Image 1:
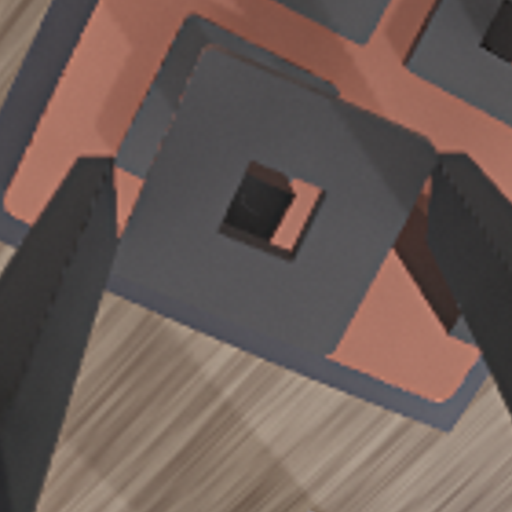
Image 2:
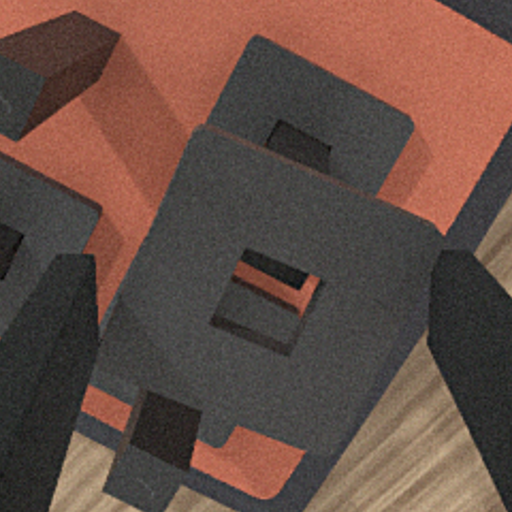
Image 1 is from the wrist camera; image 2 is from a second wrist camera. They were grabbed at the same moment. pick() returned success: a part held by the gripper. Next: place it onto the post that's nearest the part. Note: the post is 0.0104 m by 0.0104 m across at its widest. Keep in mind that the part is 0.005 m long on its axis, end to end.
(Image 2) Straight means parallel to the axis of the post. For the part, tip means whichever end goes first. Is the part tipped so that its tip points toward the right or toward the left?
Its tip points toward the left.
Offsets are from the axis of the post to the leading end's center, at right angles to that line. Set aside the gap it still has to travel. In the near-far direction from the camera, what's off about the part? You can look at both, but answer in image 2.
It's too far from the camera.
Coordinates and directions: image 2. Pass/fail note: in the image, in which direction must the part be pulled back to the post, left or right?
Right
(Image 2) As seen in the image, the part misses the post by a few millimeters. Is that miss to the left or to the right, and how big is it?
To the left, 1.9 mm
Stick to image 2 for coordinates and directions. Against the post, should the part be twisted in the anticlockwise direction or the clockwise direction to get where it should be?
clockwise
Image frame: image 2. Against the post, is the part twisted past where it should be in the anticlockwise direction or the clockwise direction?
anticlockwise
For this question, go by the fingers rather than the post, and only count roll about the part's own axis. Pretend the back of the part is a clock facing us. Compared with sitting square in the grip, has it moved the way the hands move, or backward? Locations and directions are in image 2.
It has moved the way the hands move, 24°.
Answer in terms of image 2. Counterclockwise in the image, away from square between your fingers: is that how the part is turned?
No
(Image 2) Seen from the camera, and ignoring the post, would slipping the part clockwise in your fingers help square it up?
No
